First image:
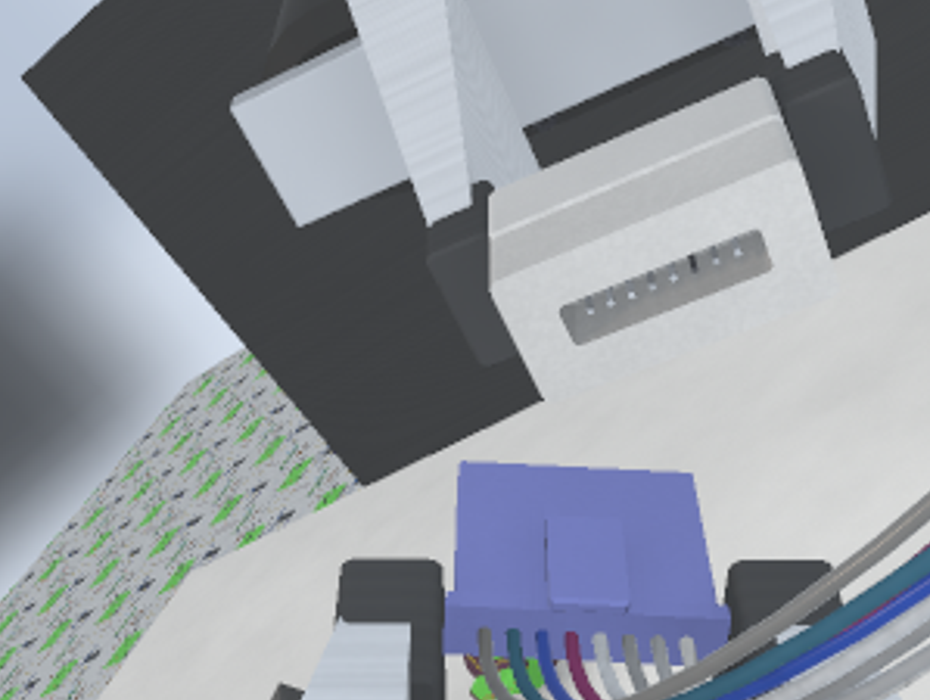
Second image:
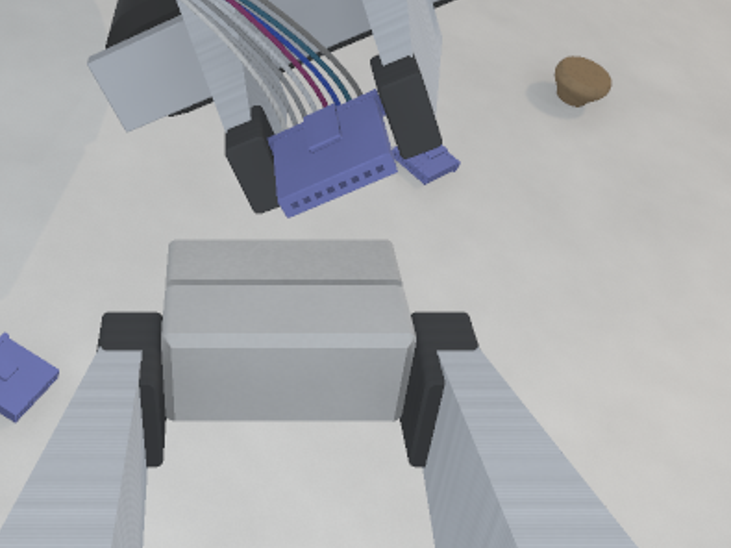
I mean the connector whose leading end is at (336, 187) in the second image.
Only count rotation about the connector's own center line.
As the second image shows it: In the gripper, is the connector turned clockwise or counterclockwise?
counterclockwise

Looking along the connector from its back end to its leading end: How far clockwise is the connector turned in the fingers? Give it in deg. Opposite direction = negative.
3

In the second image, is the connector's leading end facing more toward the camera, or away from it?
toward
